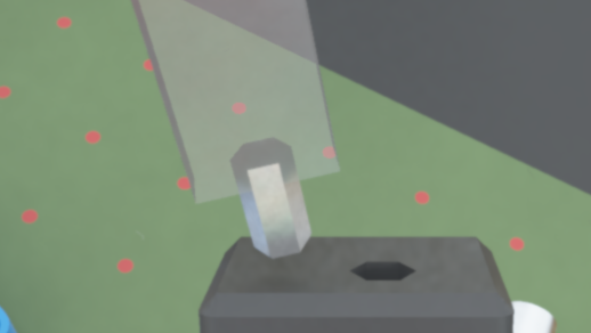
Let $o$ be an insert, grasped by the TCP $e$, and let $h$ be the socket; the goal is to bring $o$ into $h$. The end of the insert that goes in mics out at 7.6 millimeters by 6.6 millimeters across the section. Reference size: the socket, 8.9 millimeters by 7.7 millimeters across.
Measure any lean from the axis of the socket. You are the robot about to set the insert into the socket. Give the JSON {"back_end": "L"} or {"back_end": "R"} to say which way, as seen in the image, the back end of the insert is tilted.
{"back_end": "L"}

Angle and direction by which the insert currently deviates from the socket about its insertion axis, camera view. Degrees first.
9° counterclockwise

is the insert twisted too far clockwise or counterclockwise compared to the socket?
counterclockwise

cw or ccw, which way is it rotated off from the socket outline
ccw

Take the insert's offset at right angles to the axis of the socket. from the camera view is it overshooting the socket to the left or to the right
to the left

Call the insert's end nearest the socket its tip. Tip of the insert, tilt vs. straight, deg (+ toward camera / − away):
-19°

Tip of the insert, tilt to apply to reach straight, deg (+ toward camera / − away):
19°
